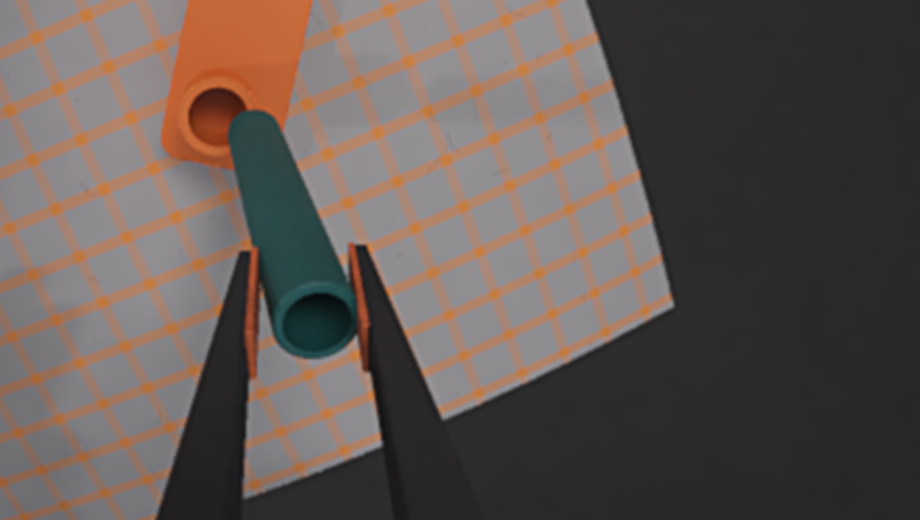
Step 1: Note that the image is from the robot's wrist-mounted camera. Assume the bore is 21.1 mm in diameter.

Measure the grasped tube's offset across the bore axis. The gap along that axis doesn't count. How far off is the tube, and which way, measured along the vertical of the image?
5 mm toward the bottom
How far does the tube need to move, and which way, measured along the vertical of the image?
5 mm toward the top
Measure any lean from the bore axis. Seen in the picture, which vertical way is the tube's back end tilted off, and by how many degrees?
Down, 7.1°
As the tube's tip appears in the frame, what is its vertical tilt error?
Tip tilted up
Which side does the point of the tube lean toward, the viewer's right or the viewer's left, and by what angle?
The viewer's left, 3.3°
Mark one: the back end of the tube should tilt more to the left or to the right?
left
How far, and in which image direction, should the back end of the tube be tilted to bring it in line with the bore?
3.3° to the left
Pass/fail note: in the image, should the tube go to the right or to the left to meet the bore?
To the left
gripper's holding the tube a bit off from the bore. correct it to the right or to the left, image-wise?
to the left
